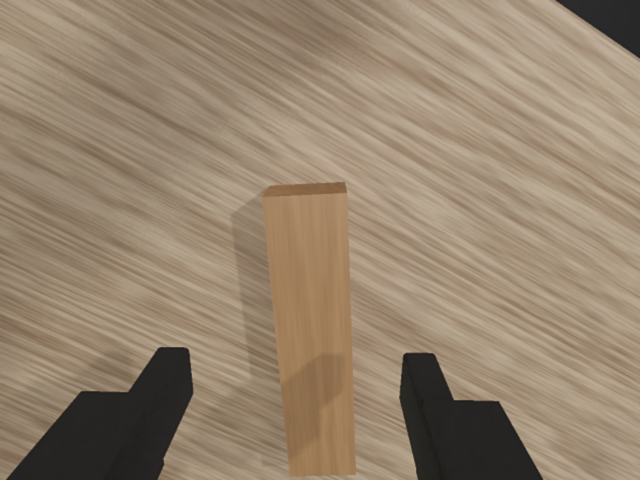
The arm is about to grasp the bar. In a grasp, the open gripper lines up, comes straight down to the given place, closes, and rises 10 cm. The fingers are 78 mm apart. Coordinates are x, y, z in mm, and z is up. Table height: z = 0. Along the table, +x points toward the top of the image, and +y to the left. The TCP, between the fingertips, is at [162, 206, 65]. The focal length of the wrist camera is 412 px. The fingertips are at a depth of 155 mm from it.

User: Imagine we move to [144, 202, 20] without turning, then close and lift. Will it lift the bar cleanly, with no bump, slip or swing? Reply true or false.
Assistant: true

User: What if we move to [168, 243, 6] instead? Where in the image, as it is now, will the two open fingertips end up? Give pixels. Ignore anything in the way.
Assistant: [154, 288] and [306, 291]

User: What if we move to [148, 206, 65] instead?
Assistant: [196, 400] and [397, 405]

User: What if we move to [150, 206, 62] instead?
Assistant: [197, 388] and [395, 393]

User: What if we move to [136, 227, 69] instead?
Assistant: [142, 430] and [341, 435]

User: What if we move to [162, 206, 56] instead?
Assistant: [200, 354] and [396, 358]
